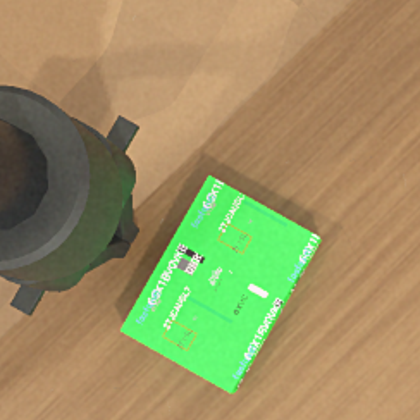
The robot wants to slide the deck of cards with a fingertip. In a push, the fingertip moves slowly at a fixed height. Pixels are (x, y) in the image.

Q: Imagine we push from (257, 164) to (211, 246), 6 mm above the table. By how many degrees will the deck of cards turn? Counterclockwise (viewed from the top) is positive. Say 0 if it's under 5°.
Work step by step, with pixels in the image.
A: In the image, it goes mostly down.
The center of mass is at (222, 284).
The push's line passes left of the center of mass.
Pushing down, left of the center of mass, turns it counterclockwise.
Answer: 9
